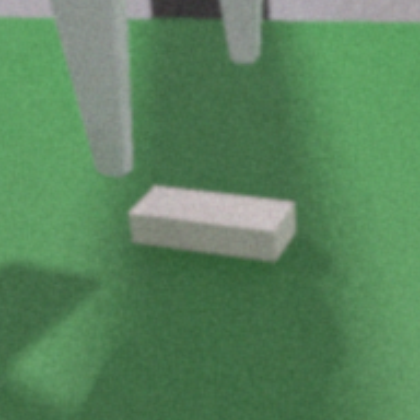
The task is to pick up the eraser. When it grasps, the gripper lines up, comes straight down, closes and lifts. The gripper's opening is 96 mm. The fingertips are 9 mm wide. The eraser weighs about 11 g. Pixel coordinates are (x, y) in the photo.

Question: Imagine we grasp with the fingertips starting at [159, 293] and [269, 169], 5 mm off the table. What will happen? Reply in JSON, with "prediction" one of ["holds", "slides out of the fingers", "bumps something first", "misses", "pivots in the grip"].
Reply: {"prediction": "holds"}
